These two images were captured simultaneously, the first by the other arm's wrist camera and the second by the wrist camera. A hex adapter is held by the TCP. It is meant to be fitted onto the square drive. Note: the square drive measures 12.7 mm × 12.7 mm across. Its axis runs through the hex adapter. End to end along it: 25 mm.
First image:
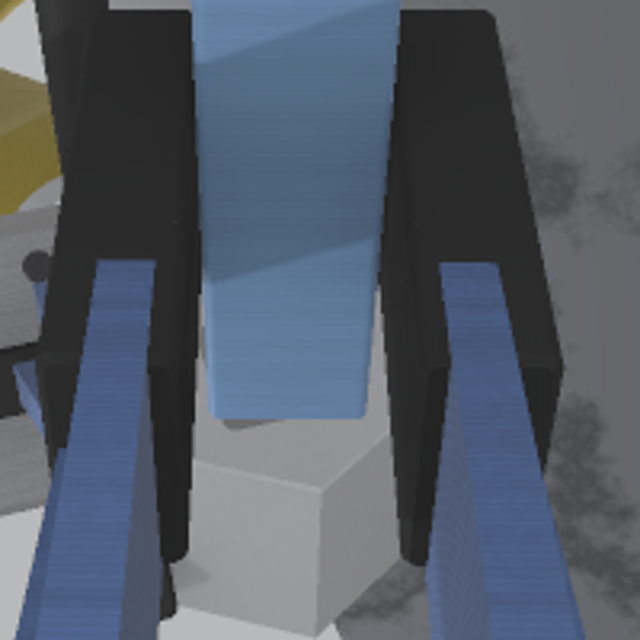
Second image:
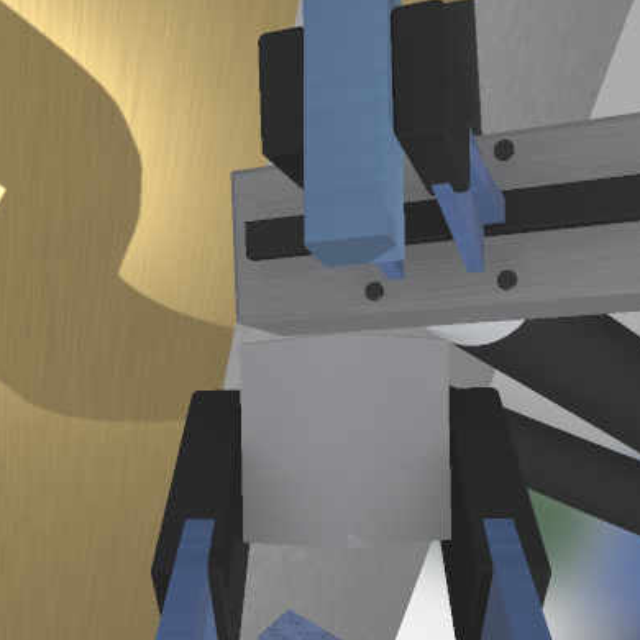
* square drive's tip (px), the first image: [286, 355]
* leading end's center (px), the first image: [275, 364]
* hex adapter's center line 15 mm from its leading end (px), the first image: [274, 458]
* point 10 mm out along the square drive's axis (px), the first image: [285, 424]
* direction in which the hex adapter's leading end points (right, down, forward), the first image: [-0.02, -0.74, -0.67]
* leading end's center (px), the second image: [342, 348]
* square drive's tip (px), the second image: [355, 252]
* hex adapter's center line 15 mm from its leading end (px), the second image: [344, 460]
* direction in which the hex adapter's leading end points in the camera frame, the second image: [-0.02, -1.00, 0.01]
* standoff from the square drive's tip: 16.6 mm
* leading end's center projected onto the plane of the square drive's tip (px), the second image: [341, 226]
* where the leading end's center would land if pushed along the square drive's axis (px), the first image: [276, 251]

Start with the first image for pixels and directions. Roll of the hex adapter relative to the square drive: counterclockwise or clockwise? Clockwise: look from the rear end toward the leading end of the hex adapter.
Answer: clockwise

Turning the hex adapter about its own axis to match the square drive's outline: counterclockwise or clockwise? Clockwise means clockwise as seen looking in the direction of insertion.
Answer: counterclockwise

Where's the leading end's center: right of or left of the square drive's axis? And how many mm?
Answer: 1.0 mm left

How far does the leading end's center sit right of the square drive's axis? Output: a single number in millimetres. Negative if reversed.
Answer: -1.0

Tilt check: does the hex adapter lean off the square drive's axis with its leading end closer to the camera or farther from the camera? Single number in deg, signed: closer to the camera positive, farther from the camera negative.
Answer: -3

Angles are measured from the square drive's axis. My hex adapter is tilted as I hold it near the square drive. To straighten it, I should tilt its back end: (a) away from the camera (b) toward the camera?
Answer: a

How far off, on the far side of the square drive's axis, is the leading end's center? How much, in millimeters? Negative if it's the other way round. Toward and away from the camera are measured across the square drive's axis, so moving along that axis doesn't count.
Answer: 11.3

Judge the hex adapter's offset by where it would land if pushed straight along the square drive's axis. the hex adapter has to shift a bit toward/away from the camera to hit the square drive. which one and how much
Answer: toward, 11.3 mm

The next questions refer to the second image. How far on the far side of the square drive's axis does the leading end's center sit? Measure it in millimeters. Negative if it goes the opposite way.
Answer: -11.2

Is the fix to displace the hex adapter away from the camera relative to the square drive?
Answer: Yes
